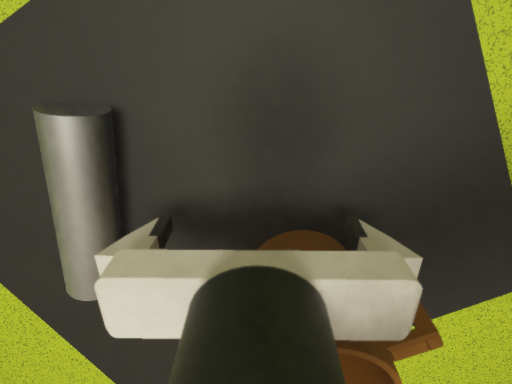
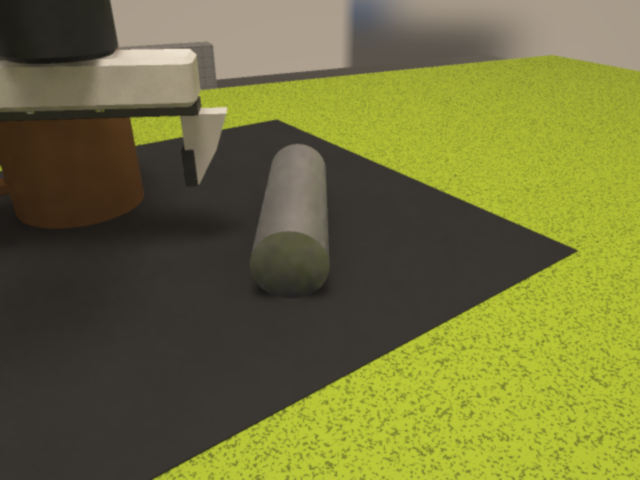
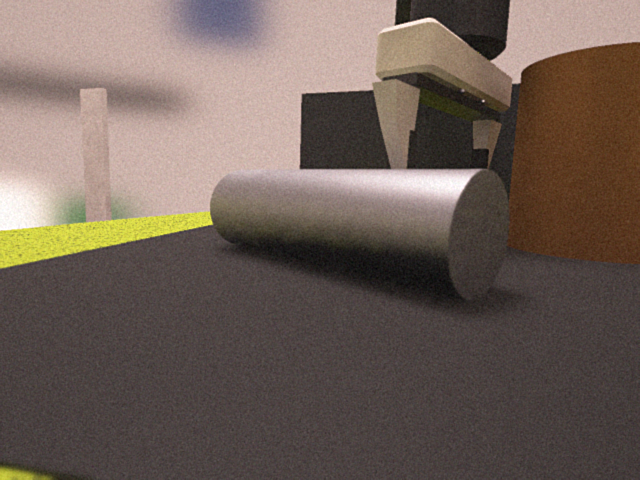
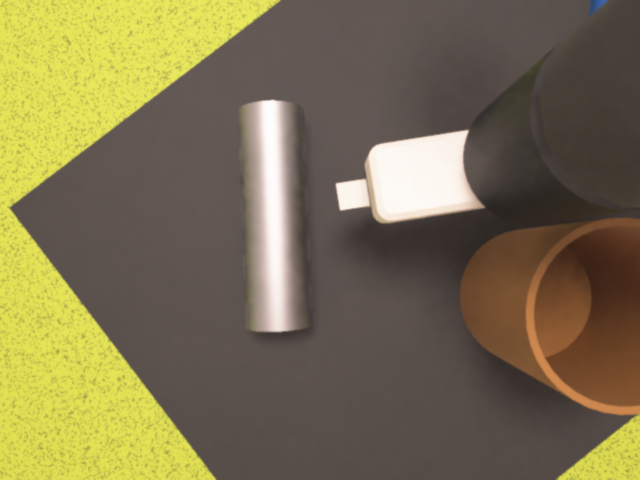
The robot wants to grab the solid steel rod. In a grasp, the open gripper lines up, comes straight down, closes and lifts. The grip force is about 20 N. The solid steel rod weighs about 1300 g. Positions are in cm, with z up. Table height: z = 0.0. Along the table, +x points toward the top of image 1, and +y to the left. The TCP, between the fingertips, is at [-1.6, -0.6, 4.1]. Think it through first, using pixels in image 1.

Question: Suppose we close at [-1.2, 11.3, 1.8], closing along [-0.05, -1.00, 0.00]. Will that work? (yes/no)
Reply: Open fingertips: [4, 196] and [161, 203]
Their height above the table: 1.8 cm
Way in: clear.
The fingers overlap it by 2.2 cm from their tips.
Width at the pads: 4.0 cm
Once gripped, the pads press on it head-on.
Weight: about 1300 g
Center of mass: [86, 206], 0.4 cm horizontally from the middle of where it's gripped
The pads can hold that.
Answer: yes
